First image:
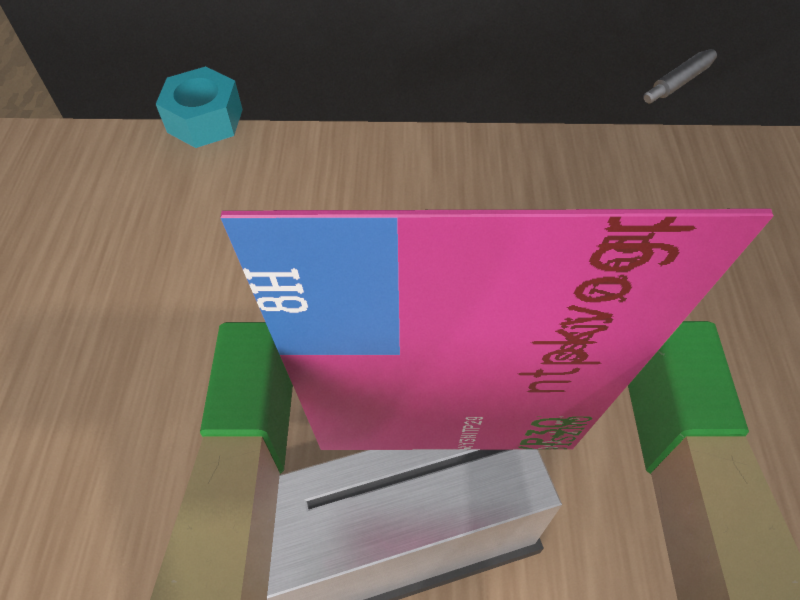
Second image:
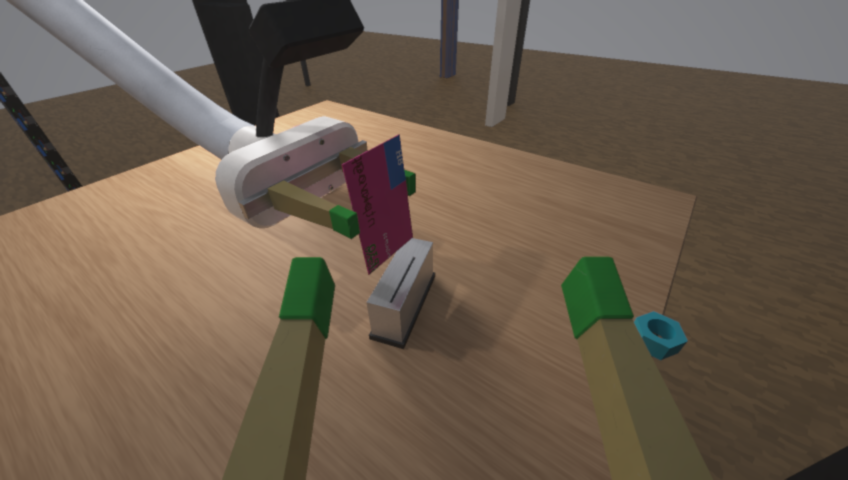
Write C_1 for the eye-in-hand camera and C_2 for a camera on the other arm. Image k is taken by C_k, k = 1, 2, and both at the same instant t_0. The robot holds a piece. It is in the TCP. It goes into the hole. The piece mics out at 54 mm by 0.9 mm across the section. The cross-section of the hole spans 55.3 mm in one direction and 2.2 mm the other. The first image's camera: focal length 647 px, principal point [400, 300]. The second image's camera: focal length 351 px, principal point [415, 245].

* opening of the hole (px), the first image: [413, 473]
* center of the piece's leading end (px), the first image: [446, 447]
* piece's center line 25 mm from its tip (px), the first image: [454, 410]
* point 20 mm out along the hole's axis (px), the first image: [414, 444]
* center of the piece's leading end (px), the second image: [392, 255]
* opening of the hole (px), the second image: [403, 278]
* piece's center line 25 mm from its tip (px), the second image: [387, 228]
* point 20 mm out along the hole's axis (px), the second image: [402, 260]
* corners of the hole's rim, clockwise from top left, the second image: [413, 257], [415, 257], [391, 302], [389, 301]
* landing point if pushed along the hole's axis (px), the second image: [394, 280]
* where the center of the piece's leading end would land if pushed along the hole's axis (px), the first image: [440, 488]
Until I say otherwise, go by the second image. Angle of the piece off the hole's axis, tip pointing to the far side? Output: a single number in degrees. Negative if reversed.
-4
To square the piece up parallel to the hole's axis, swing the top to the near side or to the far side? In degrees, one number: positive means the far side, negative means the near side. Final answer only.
-4
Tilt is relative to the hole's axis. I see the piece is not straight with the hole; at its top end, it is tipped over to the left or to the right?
It is tipped to the left.
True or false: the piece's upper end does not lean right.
true
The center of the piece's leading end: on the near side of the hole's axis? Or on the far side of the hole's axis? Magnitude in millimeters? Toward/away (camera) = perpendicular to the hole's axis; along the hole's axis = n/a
2 mm to the near side
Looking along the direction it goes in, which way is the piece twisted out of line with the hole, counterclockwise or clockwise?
It's twisted 17° clockwise out of line.
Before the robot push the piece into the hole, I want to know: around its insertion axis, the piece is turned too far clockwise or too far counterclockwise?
Too far clockwise
